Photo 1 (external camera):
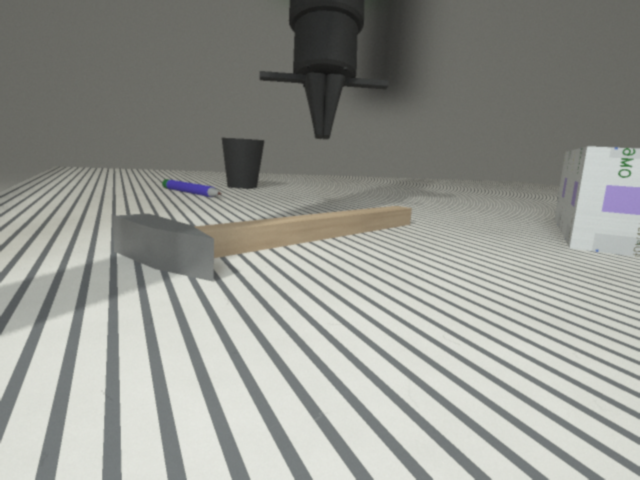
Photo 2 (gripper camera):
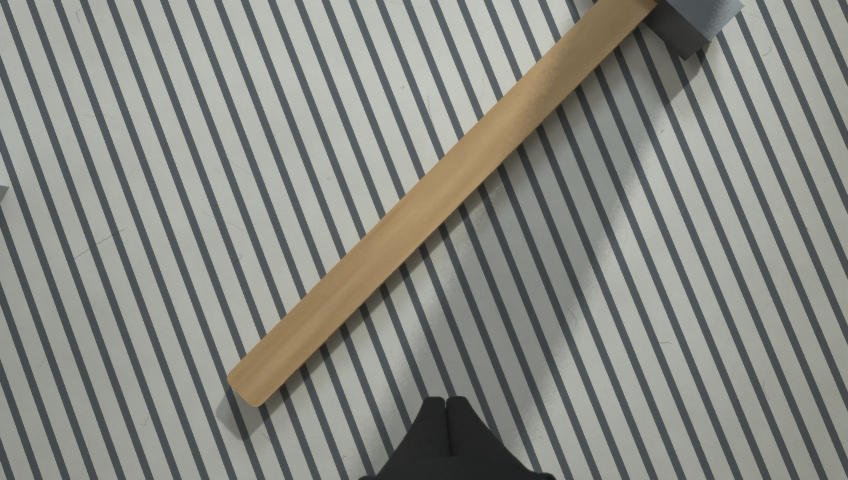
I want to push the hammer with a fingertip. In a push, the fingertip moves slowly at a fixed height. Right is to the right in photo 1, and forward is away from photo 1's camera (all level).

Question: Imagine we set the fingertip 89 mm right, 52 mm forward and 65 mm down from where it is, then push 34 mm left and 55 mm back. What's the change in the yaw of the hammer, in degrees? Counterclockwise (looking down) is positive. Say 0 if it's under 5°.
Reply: 0
